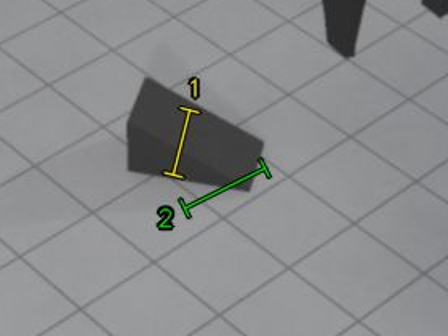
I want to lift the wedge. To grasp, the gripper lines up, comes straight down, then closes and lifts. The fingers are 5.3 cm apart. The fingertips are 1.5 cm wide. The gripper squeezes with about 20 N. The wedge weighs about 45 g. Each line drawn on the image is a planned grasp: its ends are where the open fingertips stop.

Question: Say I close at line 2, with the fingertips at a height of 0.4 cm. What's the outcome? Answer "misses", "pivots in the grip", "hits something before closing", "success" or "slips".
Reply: slips
